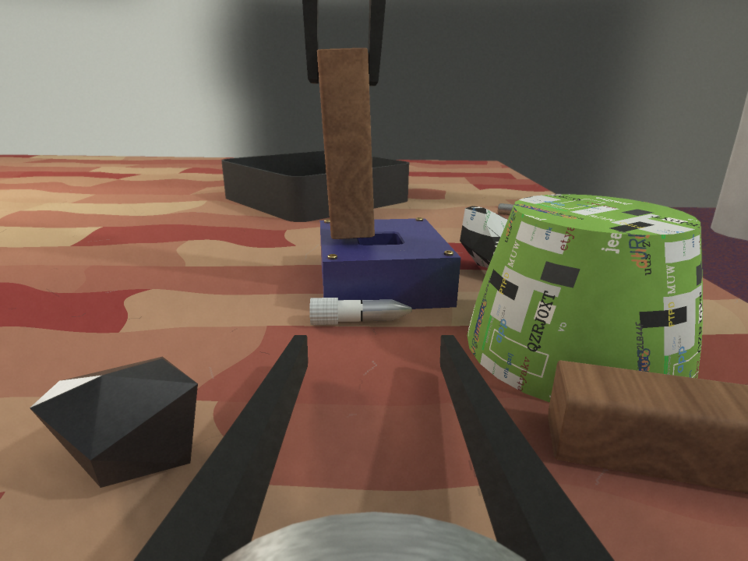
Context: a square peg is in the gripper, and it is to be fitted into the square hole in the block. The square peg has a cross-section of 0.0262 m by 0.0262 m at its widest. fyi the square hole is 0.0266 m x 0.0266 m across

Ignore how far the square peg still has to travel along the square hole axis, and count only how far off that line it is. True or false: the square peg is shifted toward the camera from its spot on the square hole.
True
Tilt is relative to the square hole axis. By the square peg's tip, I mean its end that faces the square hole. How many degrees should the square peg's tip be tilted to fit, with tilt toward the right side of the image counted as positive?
-3°
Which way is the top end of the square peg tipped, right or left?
It's tipped left.
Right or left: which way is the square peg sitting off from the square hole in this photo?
left
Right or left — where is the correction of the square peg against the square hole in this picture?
Right
